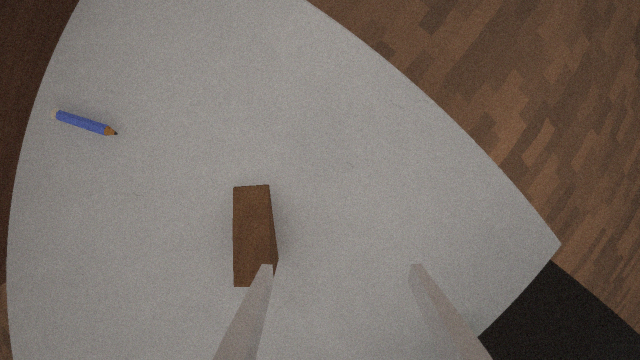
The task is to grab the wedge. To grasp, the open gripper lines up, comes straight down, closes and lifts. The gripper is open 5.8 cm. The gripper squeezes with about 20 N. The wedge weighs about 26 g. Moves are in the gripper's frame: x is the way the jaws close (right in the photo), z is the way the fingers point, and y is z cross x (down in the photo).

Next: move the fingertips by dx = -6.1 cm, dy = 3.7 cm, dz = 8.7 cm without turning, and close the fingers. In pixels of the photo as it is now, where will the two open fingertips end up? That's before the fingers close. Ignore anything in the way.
(212, 249) and (288, 253)

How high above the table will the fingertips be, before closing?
2.7 cm

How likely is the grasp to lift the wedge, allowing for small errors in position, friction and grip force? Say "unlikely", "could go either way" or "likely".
likely

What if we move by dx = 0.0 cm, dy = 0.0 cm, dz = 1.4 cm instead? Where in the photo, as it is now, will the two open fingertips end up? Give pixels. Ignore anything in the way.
(277, 257) and (401, 257)

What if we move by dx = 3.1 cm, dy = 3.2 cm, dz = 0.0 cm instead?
(344, 330) and (457, 322)
